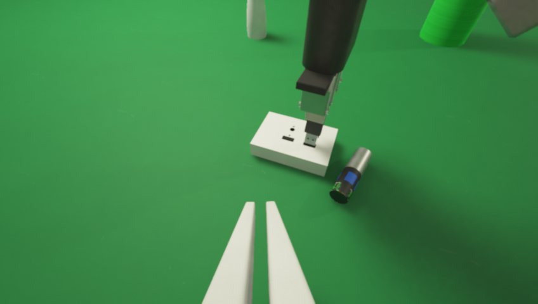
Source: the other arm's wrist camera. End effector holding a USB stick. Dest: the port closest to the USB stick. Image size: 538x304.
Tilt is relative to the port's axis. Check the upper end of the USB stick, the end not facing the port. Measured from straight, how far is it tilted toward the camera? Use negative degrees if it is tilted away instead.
-19.6°
